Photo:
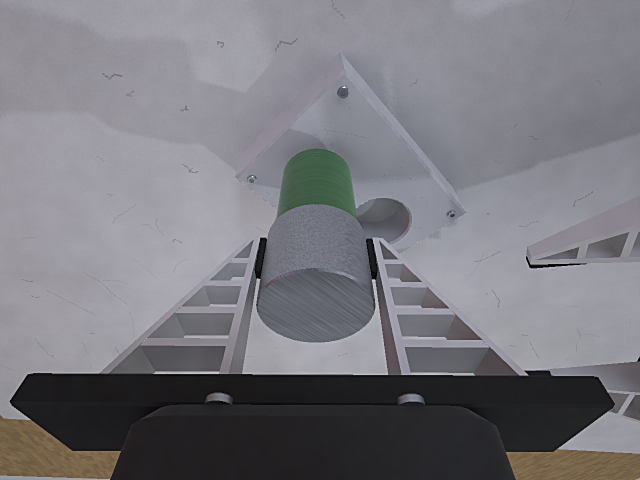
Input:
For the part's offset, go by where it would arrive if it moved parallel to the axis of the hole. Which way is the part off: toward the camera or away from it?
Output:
Toward the camera, 36 mm.
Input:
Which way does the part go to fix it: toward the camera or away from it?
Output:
Away from the camera, 36 mm.
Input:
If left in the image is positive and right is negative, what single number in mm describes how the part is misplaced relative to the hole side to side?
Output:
+25 mm
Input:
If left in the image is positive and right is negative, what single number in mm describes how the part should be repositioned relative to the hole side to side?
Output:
-25 mm
